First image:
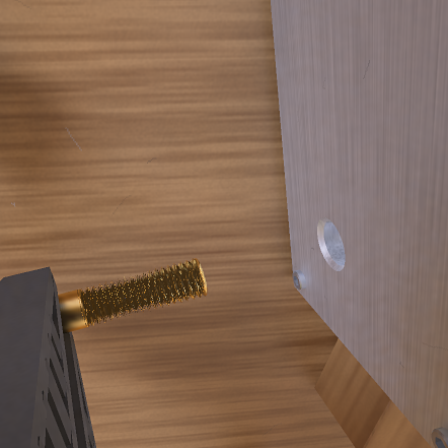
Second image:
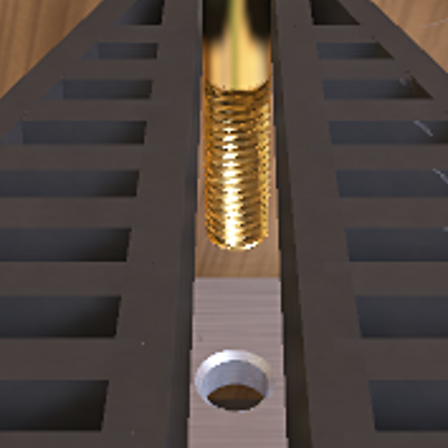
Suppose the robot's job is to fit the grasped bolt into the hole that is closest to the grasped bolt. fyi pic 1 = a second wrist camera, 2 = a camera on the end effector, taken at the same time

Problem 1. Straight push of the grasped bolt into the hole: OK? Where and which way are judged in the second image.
Yes. It's lined up and straight, so guide it straight in.
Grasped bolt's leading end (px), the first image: (201, 276)
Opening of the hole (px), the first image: (330, 244)
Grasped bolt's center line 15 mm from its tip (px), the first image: (128, 296)
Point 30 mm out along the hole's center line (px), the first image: (182, 283)
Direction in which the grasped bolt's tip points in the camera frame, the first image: [0.97, -0.26, -0.01]
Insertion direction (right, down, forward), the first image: [0.97, -0.26, -0.01]
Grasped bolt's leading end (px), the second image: (236, 231)
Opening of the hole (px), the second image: (235, 380)
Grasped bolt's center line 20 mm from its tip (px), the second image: (236, 100)
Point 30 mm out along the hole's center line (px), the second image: (235, 208)
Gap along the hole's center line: 26.0 mm
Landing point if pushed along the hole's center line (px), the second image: (236, 377)
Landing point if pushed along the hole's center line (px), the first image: (329, 242)
